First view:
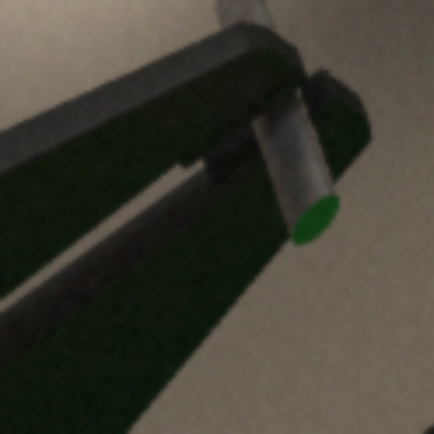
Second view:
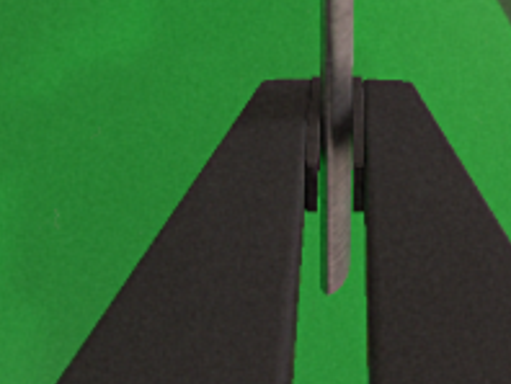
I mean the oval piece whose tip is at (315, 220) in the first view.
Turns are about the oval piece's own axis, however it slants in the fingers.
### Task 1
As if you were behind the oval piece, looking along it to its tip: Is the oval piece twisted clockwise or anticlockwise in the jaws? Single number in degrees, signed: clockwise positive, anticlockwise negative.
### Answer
15
